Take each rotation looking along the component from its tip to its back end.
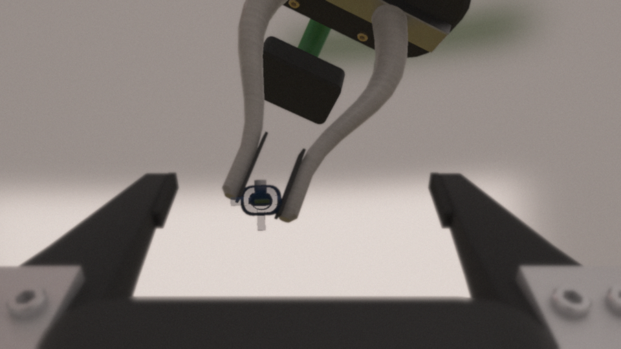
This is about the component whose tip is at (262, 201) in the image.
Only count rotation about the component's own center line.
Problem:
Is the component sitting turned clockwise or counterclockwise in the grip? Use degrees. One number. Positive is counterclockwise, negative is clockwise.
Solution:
25
